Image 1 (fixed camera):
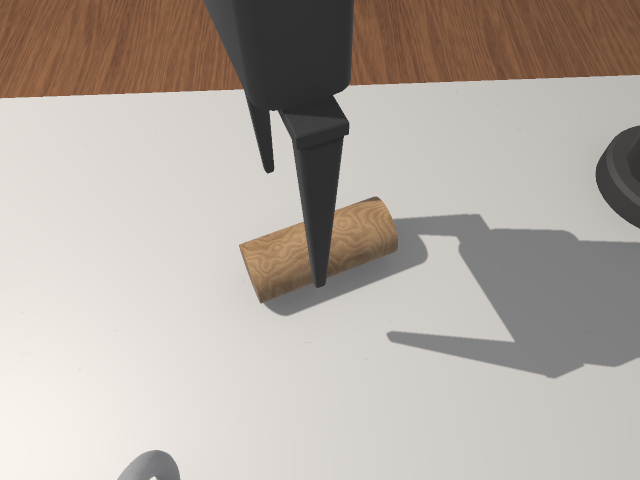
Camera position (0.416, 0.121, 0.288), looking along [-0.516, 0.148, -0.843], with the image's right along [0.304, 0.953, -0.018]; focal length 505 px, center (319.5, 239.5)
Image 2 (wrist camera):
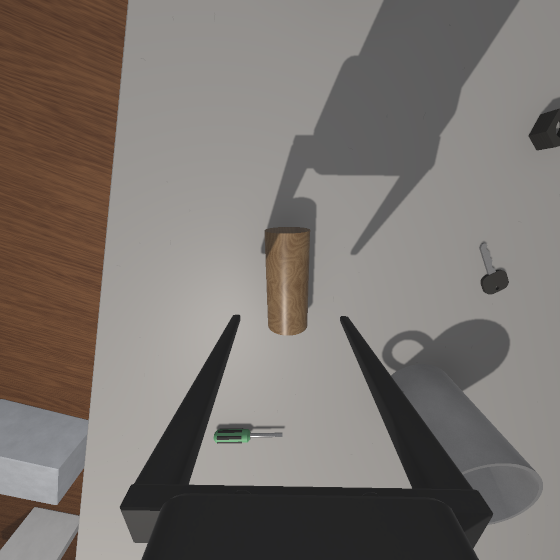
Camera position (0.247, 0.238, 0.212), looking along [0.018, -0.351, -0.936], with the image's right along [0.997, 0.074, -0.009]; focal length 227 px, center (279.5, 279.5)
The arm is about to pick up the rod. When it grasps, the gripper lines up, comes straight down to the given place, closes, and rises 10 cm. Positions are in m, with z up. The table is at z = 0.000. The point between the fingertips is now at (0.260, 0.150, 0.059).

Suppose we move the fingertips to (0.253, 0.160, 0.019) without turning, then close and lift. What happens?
It's held firmly, and lifts cleanly.
